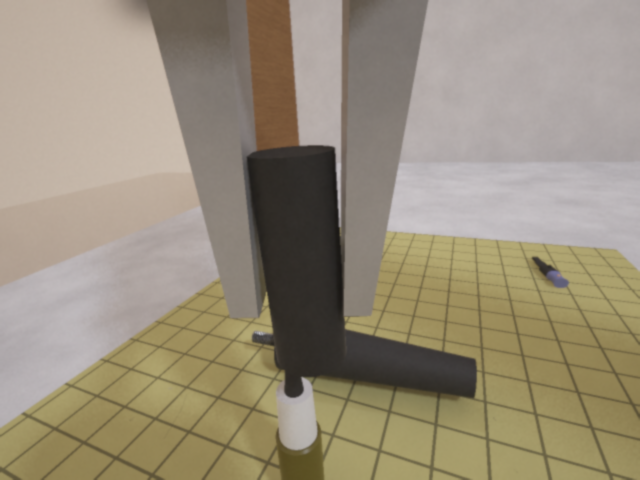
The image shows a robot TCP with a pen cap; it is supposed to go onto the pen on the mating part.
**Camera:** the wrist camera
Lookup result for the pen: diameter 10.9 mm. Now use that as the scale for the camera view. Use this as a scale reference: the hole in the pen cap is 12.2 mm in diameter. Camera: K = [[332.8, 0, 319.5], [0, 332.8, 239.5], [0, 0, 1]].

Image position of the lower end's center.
[311, 352]
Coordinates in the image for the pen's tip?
[291, 359]
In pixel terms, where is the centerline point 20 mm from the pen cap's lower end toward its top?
[302, 267]
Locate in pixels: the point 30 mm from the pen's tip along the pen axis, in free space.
[280, 252]
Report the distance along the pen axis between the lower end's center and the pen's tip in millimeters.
12.4 mm
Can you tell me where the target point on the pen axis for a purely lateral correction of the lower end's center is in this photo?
[286, 318]
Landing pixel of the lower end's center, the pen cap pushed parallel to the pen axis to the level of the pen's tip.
[314, 397]
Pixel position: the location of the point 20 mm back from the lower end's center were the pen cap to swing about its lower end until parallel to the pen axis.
[305, 266]
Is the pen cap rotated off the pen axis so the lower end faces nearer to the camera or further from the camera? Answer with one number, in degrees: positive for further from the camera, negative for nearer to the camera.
+1
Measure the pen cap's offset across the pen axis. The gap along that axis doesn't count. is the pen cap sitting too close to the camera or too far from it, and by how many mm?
too close to the camera, 13.4 mm
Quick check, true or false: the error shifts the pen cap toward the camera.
True
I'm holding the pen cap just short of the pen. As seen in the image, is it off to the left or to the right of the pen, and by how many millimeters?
To the right, 4.9 mm
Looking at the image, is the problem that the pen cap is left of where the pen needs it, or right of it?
It's right of it.
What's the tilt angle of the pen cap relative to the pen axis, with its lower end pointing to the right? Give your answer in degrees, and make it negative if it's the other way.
+1
